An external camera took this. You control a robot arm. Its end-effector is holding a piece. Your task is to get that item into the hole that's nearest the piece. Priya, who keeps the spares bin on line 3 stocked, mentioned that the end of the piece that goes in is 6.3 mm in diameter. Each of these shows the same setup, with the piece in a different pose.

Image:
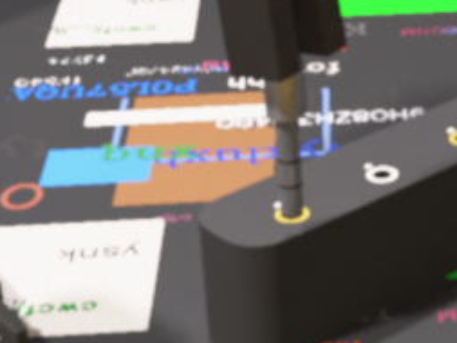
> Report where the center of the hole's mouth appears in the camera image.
(292, 214)

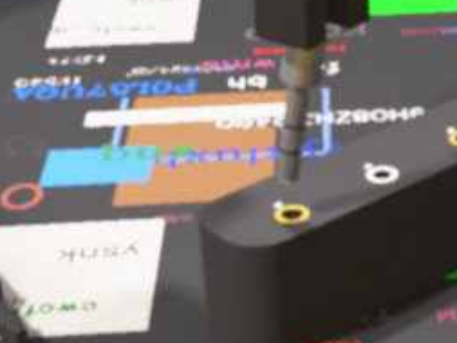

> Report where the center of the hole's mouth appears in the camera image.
(292, 214)

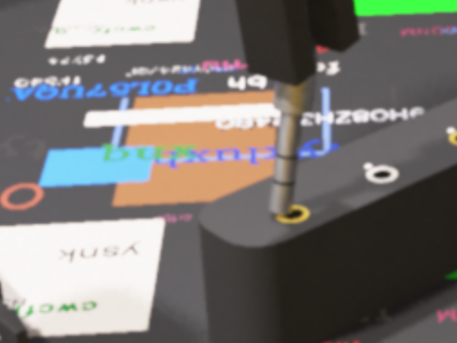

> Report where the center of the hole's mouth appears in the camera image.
(292, 214)

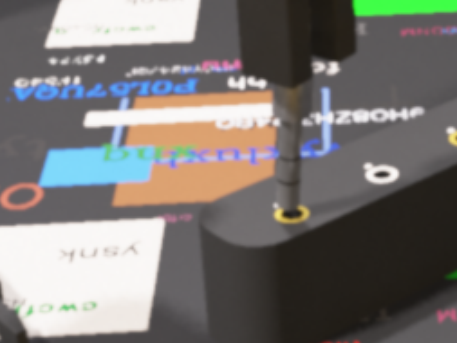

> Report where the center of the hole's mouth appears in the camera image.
(292, 214)

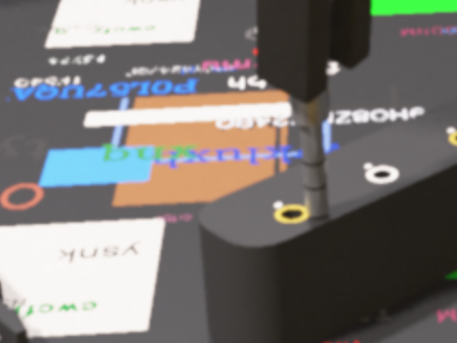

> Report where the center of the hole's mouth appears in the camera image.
(292, 214)

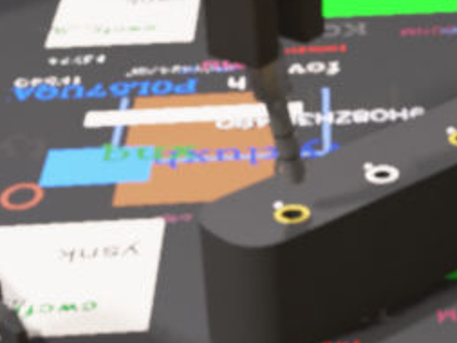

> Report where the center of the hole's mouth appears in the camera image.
(292, 214)

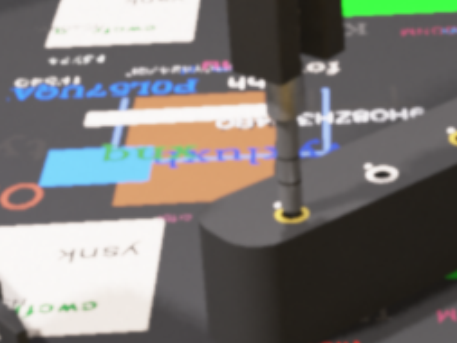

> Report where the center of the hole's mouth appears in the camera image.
(292, 214)

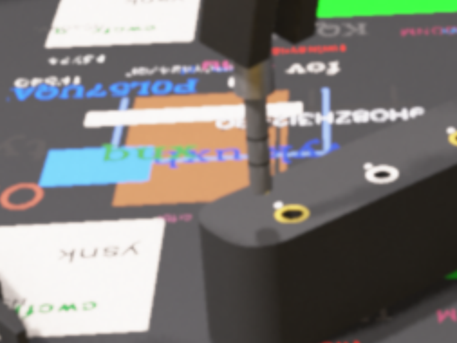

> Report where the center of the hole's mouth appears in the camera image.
(292, 214)
